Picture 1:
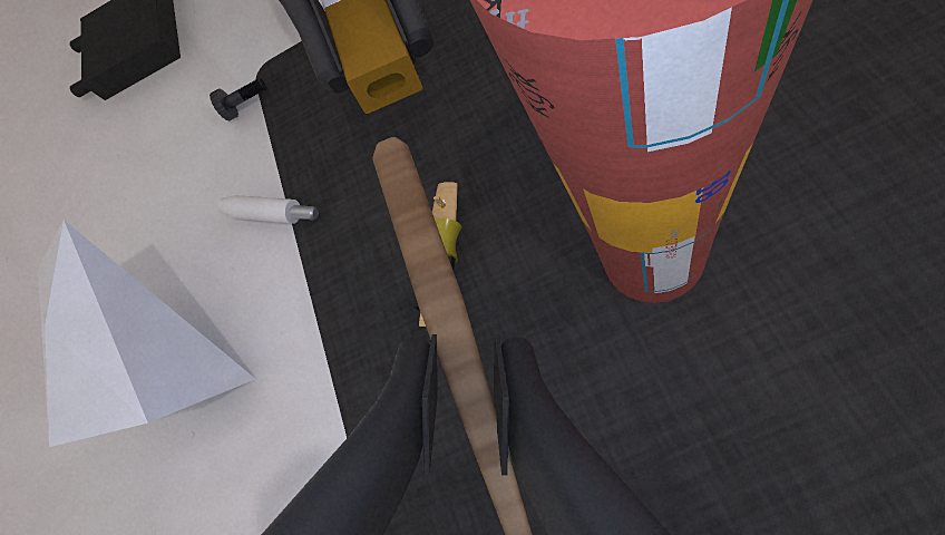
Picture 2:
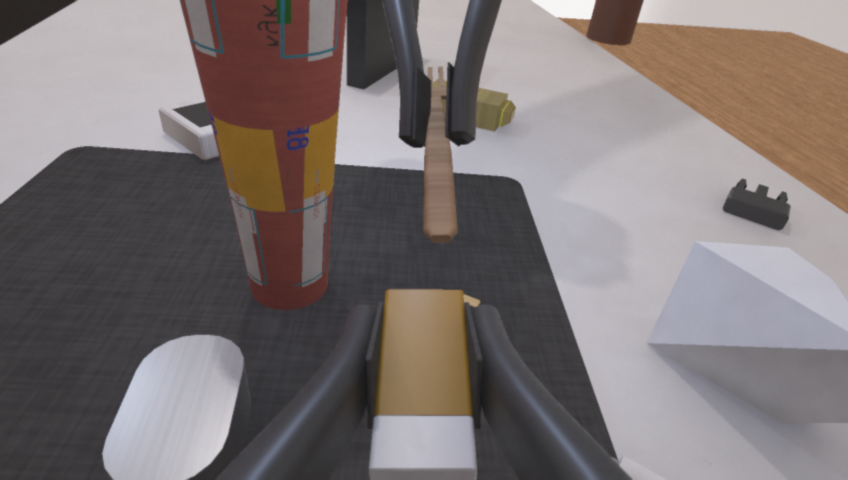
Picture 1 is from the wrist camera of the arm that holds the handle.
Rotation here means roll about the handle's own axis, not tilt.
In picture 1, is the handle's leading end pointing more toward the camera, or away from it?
Away
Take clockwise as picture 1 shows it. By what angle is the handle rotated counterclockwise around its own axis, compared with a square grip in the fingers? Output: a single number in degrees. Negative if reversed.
13
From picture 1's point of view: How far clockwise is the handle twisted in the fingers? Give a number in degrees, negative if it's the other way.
-13
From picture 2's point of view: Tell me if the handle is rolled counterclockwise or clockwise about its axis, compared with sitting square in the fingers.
Clockwise
